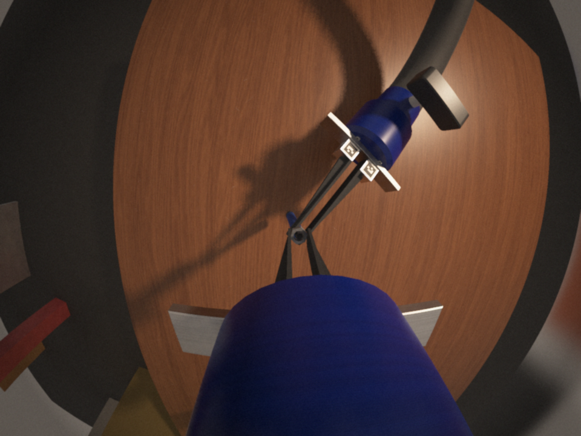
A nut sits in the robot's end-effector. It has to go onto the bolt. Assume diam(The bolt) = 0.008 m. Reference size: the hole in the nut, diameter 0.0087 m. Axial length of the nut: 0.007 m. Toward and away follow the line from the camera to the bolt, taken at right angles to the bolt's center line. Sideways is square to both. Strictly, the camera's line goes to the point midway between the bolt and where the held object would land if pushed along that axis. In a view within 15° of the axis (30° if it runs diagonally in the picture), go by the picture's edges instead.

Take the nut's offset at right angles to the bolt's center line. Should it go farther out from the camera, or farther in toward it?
Farther out from the camera, 4 mm.
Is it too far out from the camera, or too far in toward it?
Too far in toward the camera, 4 mm.
